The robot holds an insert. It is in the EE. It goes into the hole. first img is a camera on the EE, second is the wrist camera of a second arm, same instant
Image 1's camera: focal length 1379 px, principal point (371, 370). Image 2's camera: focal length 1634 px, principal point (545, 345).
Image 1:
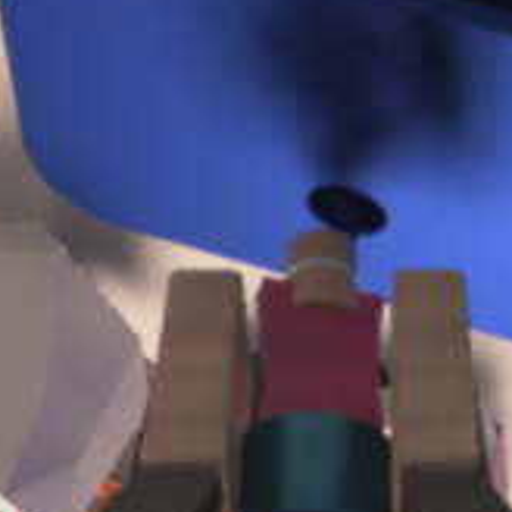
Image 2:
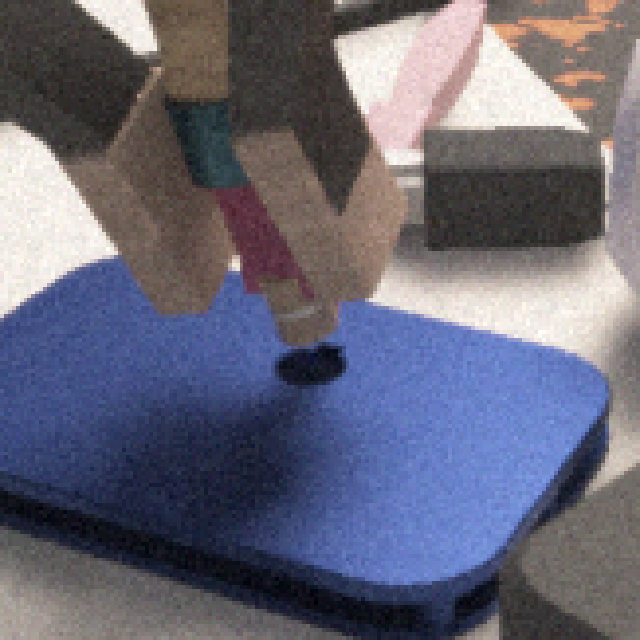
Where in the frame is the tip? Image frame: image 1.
(321, 248)
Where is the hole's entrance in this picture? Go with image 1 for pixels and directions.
(346, 211)
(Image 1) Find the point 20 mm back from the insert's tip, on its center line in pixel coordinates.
(317, 412)
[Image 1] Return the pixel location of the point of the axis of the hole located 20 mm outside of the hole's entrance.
(296, 366)
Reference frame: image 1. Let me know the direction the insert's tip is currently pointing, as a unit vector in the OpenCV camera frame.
[0.00, -0.87, 0.49]
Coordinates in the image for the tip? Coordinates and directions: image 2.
(309, 331)
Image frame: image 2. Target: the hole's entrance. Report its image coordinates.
(310, 366)
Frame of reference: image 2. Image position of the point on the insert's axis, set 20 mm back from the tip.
(258, 189)
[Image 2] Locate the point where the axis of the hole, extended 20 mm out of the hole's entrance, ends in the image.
(300, 227)
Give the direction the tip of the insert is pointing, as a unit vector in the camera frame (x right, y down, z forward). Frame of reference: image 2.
[0.24, 0.85, 0.47]
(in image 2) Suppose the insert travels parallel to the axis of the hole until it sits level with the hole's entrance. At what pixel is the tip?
(312, 373)
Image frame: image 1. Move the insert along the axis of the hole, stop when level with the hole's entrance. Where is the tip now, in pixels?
(336, 201)
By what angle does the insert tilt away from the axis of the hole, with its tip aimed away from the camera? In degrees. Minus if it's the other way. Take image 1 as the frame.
5
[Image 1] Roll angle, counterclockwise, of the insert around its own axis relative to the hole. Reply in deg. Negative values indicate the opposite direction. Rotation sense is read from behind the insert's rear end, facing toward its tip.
-9
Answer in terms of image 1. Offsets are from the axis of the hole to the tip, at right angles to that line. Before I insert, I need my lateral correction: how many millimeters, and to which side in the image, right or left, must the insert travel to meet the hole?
1.4 mm, right
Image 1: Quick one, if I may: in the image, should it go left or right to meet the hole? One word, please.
right
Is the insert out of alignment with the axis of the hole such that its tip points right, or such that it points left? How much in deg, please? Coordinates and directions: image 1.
14° left
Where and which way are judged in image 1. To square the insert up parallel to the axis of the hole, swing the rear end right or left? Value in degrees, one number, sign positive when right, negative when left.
-14
